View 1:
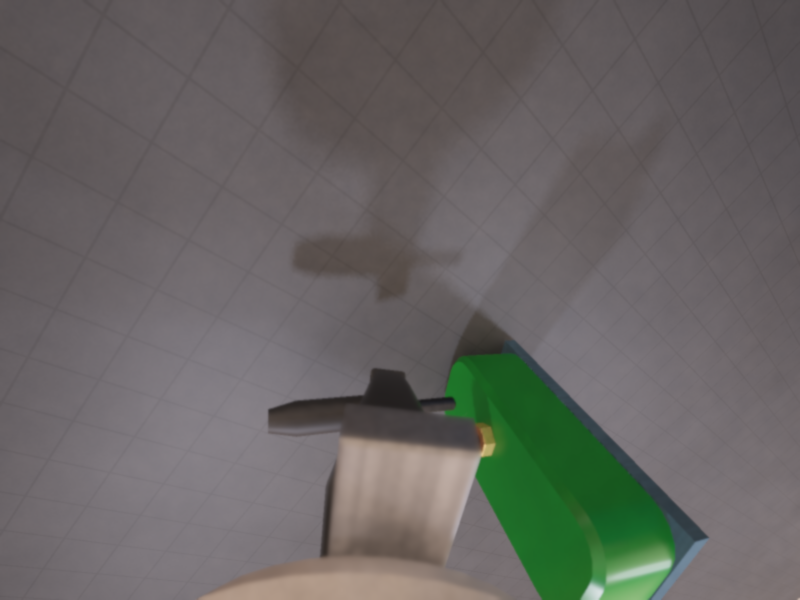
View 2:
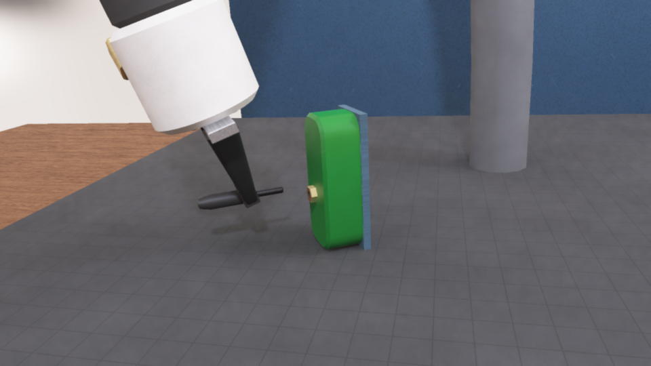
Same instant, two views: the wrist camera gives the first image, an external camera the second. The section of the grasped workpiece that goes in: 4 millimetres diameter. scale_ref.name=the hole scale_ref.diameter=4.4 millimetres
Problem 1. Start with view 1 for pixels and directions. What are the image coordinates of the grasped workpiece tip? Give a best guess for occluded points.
(453, 403)
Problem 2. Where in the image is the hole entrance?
(476, 440)
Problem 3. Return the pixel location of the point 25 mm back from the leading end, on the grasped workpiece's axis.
(373, 410)
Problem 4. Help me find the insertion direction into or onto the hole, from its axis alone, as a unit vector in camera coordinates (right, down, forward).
[0.95, -0.01, 0.32]
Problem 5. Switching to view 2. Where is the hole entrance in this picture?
(309, 194)
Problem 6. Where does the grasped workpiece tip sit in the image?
(282, 189)
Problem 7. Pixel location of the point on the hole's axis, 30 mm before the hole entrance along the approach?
(260, 202)
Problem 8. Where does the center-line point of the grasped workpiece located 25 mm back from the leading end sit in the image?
(244, 196)
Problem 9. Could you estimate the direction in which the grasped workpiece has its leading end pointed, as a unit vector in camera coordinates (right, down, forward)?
[0.94, -0.16, 0.29]
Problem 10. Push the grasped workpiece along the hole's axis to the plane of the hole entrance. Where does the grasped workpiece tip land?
(301, 186)
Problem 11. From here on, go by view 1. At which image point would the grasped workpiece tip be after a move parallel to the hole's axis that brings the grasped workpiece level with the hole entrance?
(489, 399)
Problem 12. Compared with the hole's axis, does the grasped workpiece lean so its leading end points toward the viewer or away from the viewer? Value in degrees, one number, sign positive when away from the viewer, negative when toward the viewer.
-1
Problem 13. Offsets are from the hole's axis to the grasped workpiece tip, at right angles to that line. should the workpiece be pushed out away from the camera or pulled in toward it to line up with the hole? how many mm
pushed out away from the camera, 12.4 mm
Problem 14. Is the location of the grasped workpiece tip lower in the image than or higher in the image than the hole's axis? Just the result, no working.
Higher
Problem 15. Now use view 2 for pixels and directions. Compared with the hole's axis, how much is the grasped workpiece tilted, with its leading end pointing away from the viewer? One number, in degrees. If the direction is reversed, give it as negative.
0
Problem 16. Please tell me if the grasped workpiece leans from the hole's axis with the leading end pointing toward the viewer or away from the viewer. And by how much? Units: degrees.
0°
